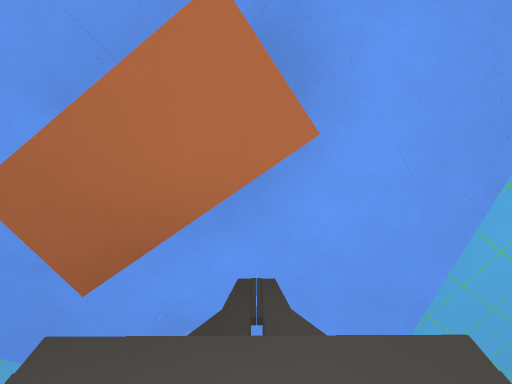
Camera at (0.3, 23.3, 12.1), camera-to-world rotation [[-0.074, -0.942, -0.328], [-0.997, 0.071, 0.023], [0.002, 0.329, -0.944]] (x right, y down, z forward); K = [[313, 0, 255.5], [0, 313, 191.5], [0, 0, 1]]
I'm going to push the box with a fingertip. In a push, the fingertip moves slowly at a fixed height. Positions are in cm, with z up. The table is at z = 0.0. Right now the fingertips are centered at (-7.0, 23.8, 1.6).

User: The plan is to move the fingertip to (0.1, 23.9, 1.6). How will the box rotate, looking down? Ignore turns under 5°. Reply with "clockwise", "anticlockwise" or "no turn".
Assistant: anticlockwise

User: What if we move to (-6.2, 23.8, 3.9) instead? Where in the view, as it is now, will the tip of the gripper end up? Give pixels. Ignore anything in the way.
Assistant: (254, 304)
